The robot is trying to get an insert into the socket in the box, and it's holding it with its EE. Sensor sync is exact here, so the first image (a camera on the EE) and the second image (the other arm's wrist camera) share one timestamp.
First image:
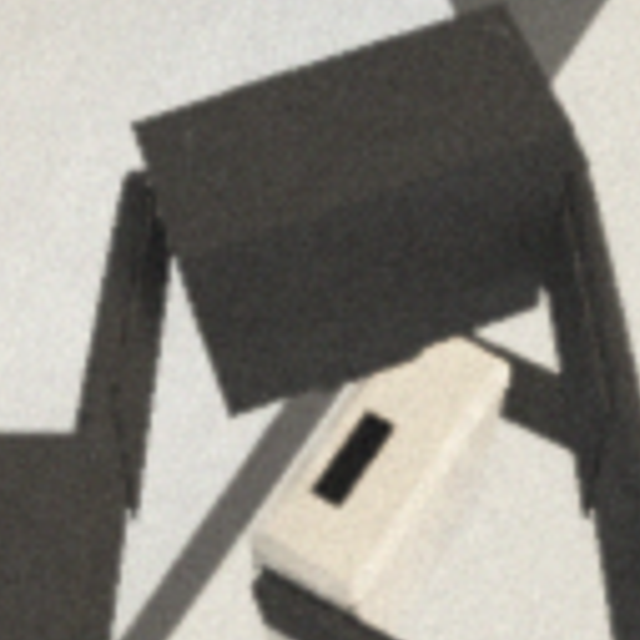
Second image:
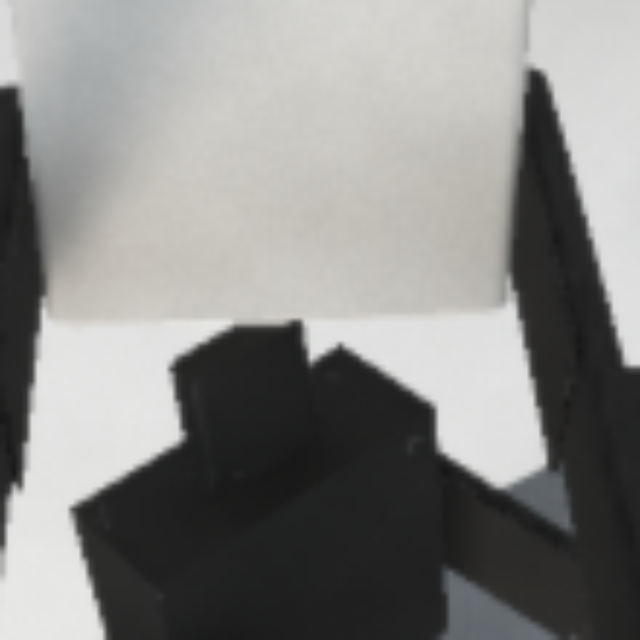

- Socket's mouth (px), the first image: [353, 458]
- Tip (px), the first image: [365, 361]
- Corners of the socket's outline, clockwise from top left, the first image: [366, 407], [398, 425], [339, 510], [307, 491]
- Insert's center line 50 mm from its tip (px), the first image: [352, 158]
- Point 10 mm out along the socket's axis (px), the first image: [354, 426]
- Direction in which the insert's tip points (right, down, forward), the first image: [0.07, 0.44, 0.90]
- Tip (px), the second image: [236, 340]
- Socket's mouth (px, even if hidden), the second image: [314, 261]
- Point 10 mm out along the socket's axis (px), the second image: [314, 340]
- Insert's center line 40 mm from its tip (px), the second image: [278, 595]
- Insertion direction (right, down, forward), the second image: [-0.03, -0.83, -0.55]
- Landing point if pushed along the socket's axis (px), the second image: [232, 244]
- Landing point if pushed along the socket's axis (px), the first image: [364, 402]
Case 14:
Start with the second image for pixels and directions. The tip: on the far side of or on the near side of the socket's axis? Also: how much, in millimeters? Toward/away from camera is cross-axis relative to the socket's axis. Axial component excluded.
Far side, 3.2 mm
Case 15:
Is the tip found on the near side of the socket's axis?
No
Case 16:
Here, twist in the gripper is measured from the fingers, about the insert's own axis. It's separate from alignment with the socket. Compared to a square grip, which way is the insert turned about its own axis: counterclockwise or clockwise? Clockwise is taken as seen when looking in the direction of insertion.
Counterclockwise
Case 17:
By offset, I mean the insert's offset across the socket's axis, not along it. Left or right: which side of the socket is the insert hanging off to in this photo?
left
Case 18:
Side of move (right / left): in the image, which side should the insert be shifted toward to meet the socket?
Right
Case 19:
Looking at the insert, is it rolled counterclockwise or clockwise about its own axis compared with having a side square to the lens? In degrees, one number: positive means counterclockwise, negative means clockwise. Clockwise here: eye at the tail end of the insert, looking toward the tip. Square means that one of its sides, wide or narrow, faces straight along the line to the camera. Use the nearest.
-32
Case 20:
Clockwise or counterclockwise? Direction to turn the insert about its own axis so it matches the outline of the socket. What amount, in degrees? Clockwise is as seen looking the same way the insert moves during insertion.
Counterclockwise, 37 deg
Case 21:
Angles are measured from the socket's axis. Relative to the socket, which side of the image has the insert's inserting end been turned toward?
Left
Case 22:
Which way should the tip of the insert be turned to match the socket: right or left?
Right
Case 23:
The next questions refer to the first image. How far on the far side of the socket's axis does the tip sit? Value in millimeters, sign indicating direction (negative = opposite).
8.6
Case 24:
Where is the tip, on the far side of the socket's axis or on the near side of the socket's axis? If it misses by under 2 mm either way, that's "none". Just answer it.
Far side
